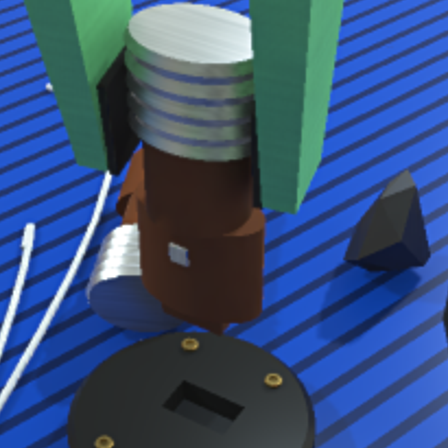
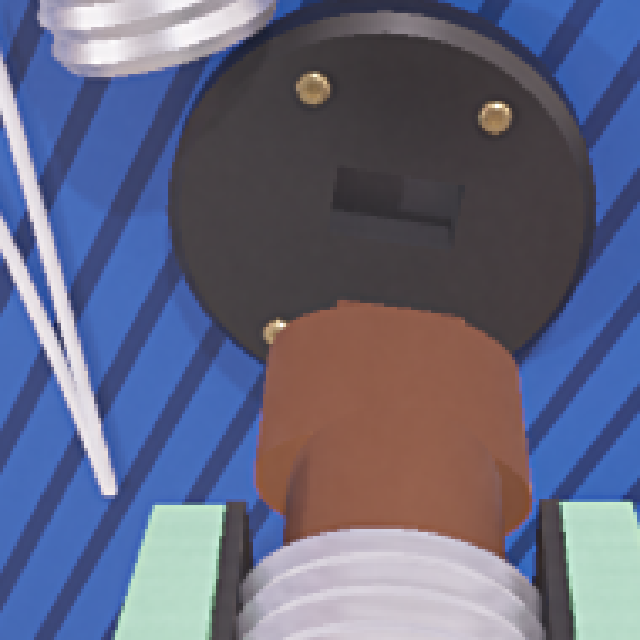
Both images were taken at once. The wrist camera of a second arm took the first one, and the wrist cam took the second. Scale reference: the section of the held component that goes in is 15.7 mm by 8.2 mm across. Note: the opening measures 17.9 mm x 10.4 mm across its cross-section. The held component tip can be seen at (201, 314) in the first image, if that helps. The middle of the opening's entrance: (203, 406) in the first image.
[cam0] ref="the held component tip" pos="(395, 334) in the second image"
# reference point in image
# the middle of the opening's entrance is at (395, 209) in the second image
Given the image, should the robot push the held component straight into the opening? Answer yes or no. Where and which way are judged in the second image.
Yes. It's lined up and straight, so guide it straight in.
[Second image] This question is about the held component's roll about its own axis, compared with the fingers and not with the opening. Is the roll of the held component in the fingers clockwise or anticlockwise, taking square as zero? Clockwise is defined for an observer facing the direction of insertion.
clockwise
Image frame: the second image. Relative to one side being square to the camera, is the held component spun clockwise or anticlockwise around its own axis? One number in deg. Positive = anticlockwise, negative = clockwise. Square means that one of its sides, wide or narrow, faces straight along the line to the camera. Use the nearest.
-9
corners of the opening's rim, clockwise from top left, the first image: (183, 379), (244, 407), (223, 435), (161, 406)
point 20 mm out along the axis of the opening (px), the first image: (202, 349)
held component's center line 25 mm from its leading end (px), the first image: (199, 229)
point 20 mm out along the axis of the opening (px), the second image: (395, 281)
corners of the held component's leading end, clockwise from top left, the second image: (340, 299), (460, 316), (448, 369), (331, 352)
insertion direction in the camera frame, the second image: [0.00, -0.60, 0.80]
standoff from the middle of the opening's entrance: 32 mm
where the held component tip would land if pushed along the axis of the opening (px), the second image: (396, 213)
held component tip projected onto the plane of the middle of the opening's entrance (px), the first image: (202, 408)
